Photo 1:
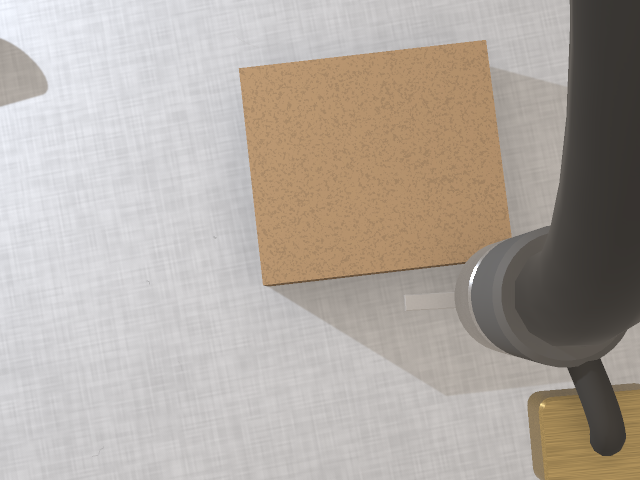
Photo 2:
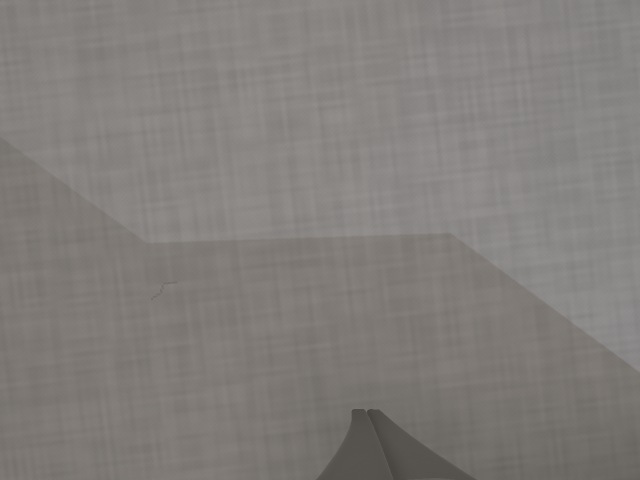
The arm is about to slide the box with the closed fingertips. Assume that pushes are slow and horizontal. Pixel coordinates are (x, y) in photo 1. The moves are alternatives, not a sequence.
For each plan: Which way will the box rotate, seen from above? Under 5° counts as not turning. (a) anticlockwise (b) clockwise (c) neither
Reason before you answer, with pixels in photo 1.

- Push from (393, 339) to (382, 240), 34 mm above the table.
Center of mass: (373, 167)
Looking along the push, its line passes 1 mm left of the center of mass.
That leaves almost no lever to turn it.
Answer: c

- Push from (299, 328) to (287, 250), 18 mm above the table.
Center of mass: (373, 167)
Looking along the push, its line passes 58 mm left of the center of mass.
Pushing on the left turns it clockwise.
Answer: b

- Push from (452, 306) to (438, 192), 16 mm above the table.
Center of mass: (373, 167)
Looking along the push, its line passes 38 mm right of the center of mass.
Pushing on the right turns it counterclockwise.
Answer: a
